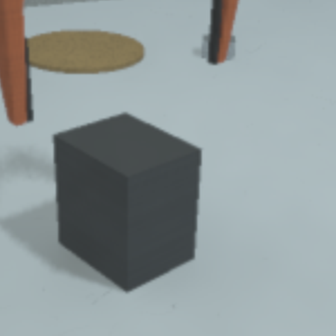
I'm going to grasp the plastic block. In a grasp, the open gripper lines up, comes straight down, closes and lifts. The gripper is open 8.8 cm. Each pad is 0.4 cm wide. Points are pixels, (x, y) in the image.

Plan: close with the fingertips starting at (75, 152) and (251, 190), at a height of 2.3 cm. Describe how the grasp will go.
The fingers miss it, and close on air.
